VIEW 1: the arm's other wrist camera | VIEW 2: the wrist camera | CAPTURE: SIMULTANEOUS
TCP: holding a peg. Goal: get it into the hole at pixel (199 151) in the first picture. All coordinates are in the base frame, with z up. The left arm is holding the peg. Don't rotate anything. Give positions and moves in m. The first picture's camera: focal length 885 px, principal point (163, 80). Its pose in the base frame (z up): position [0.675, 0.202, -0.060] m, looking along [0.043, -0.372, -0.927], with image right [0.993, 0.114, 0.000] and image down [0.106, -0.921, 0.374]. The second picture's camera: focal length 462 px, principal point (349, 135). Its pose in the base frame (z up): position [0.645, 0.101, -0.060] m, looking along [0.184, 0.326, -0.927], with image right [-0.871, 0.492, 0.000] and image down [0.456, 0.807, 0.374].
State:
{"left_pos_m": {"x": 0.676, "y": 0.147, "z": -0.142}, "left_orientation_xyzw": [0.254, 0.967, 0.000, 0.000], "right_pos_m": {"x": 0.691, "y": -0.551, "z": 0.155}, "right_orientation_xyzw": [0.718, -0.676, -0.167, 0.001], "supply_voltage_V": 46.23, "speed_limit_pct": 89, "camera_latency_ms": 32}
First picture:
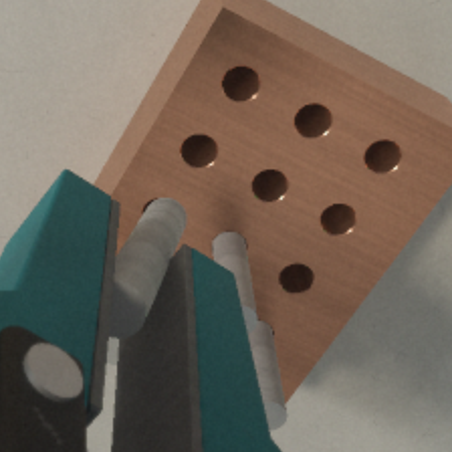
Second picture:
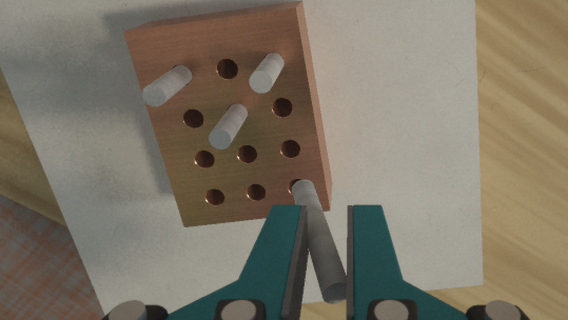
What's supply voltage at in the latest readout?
46.23 V
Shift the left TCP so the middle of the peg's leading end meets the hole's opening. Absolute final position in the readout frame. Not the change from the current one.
{"x": 0.682, "y": 0.145, "z": -0.167}
